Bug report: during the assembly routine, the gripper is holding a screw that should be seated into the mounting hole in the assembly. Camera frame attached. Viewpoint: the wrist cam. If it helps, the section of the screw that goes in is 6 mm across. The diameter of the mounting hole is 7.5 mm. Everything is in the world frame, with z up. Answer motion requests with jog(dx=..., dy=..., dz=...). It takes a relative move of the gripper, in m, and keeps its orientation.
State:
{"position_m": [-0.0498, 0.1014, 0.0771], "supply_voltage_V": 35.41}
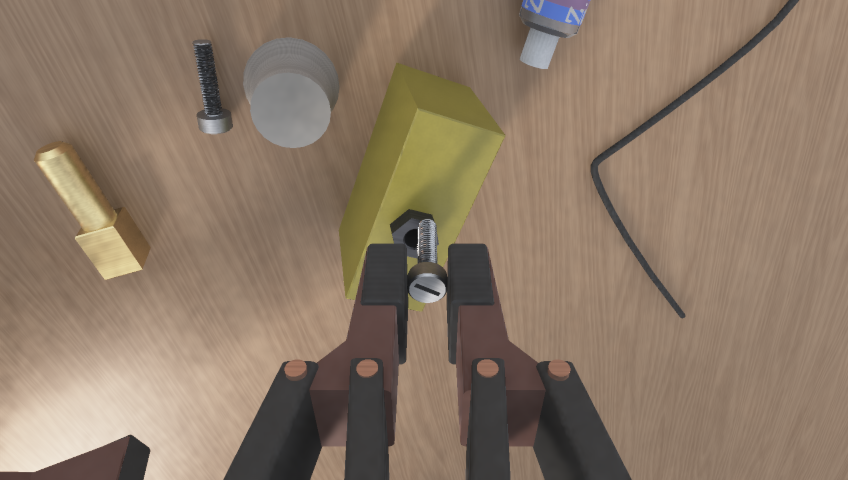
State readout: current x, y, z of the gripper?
[-0.0498, 0.1014, 0.0771]
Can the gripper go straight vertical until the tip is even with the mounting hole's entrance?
jog(dx=0.0000, dy=0.0000, dz=-0.0018)
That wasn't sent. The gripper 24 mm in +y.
jog(dx=0.0000, dy=0.0240, dz=0.0000)
